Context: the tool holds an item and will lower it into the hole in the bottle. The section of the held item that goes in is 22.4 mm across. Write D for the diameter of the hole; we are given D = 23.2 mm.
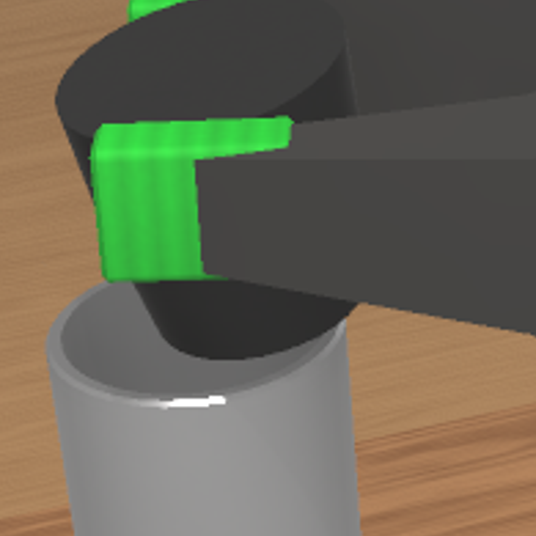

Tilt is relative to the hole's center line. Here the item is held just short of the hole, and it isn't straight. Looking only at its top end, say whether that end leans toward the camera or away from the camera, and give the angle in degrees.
Toward the camera, 3°

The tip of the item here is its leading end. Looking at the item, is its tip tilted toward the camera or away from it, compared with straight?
away

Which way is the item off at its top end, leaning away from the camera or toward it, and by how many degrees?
Toward the camera, 3°

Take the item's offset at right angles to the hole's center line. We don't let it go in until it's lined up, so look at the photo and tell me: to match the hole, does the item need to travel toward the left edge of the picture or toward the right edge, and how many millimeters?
Toward the left edge, 6.0 mm

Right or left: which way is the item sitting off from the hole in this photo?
right

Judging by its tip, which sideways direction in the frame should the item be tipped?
Left

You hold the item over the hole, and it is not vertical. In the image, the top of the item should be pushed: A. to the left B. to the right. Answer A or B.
B

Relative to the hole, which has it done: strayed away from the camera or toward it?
toward

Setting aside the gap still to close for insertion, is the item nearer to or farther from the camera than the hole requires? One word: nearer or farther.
nearer
